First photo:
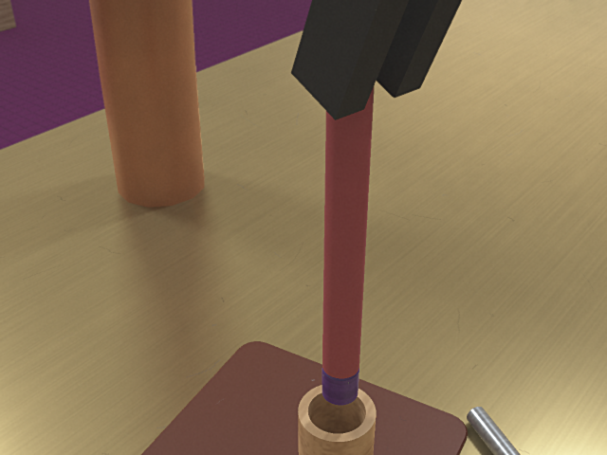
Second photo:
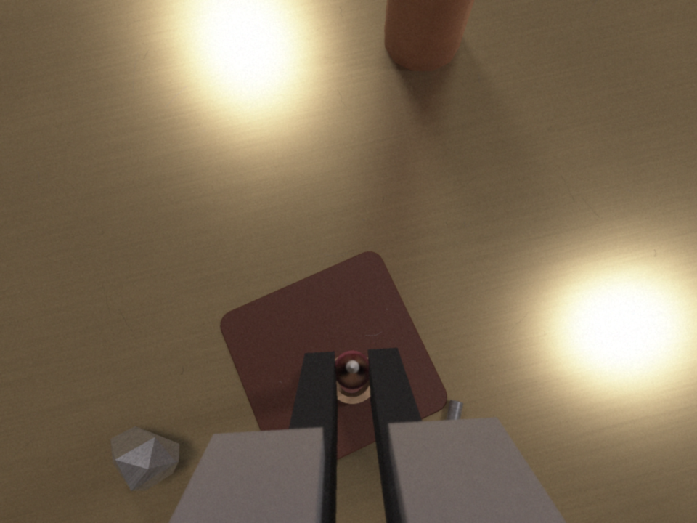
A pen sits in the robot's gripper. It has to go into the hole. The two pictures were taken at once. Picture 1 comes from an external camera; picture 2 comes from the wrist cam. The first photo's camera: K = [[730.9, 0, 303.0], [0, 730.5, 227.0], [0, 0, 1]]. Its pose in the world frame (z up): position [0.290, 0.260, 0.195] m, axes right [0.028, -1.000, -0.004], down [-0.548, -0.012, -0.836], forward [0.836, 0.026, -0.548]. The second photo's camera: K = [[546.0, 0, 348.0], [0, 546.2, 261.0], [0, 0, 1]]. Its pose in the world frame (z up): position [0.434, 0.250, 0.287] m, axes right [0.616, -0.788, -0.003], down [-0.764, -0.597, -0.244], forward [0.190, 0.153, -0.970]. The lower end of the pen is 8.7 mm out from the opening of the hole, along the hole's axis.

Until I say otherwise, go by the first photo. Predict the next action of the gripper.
It's lined up and straight, so push it straight in.

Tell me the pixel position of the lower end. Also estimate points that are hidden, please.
(339, 394)

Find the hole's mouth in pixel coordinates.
(336, 411)

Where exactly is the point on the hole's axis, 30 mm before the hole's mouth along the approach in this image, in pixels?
(339, 335)

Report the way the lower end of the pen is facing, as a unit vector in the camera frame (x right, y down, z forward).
[0.00, 0.84, 0.55]

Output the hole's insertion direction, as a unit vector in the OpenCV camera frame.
[0.00, 0.84, 0.55]

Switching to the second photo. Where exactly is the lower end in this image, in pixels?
(351, 380)

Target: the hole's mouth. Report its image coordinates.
(352, 377)

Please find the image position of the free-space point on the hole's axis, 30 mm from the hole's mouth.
(352, 375)

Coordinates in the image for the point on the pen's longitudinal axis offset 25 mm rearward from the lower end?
(351, 378)

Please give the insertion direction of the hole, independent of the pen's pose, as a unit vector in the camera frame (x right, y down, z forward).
[0.00, 0.24, 0.97]

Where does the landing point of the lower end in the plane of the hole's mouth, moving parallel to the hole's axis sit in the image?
(351, 381)

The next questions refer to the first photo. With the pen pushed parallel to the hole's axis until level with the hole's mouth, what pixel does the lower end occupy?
(339, 415)
